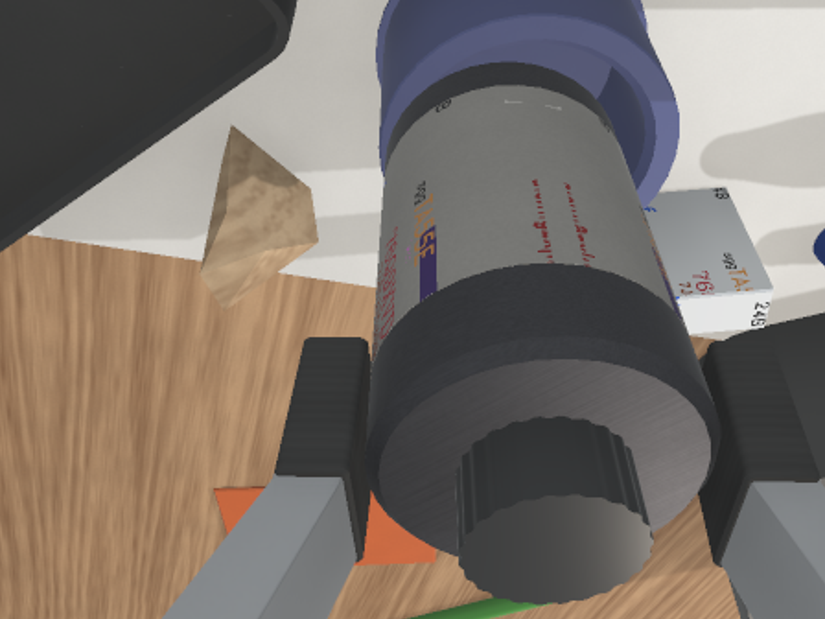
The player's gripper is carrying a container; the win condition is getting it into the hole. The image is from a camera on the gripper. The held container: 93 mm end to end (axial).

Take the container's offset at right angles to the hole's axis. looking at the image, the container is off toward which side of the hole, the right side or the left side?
the left side
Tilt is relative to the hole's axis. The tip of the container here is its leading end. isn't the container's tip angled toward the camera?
no
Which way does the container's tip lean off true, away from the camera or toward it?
Away
